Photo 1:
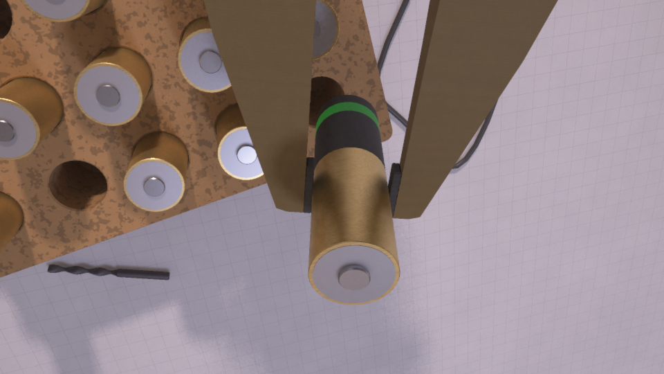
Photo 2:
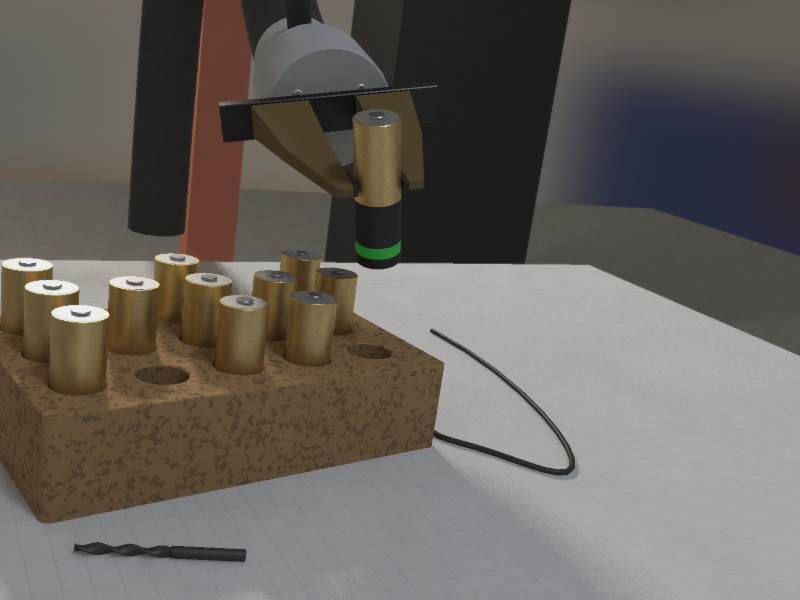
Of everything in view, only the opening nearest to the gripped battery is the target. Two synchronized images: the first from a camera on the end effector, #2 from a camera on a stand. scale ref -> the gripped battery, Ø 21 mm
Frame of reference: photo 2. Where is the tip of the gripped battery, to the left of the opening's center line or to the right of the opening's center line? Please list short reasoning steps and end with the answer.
Leading end at (378, 259), opening at (369, 350)
Gap along the axis ≈ 44.1 mm
Pushed straight in, it lands at (366, 347)
Its miss has a component of 3.2 px to the left
Scale that way ≈ 2.08 px/mm
Offset = 3.2 / 2.08 = 1.5 mm
Answer: left

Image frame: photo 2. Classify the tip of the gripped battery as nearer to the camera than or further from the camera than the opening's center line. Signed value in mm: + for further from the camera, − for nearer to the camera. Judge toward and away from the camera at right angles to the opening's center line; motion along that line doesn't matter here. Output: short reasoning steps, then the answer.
Photo 2: leading end at (378, 259), opening at (369, 350)
Photo 1: leading end at (347, 122), opening at (320, 102)
Let g be the gap along the axis, d the offset away from photo 2's camera, and s the offset to the right in photo 2
s ≈ -1.5 mm
In photo 2 it looks 43.2 mm out along the axis: 0.94 g + 0.33 d = 43.2
In photo 1 it looks 2.9 mm across the axis (right is positive): 0.84 d + 0.54 s = 2.9
Solving: g = 44.4 mm, d = 4.4 mm
Answer: 4.4

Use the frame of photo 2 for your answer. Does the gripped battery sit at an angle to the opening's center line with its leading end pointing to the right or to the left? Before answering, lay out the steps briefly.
Leading end at (378, 259)
50 mm back along its center line: (377, 160)
If it were straight, that would be at (392, 153)
The difference has a component of 13.6 px to the left
At about 2.23 px/mm, that's 13.6 / 2.23 = 6.1 mm
Its rear end leans asin(6.1 / 50) = 7° that way, so its leading end points to the right
Answer: right

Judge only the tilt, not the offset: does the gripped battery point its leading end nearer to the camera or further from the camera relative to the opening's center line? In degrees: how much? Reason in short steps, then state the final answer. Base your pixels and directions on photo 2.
If it were straight, the gripped battery would be seen about 77° from end-on
It's seen about 61° from end-on
Its rear end leans 77 - 61 = 16° nearer to the camera, so its leading end points further from the camera
Answer: 16° further
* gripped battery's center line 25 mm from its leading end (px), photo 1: (349, 164)
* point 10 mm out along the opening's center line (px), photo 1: (325, 108)
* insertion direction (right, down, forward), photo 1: [-0.22, -0.41, 0.88]
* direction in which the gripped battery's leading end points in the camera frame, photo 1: [0.00, -0.61, 0.80]
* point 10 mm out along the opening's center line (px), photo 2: (371, 330)
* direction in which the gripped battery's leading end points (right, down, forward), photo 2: [0.00, 0.85, 0.53]
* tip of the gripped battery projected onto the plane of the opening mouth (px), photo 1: (321, 91)

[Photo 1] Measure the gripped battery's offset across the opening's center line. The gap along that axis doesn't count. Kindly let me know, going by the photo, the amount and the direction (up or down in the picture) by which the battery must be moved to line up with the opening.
Down, 4.8 mm

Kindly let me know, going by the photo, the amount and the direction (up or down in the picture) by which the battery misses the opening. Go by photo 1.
Up, 4.8 mm
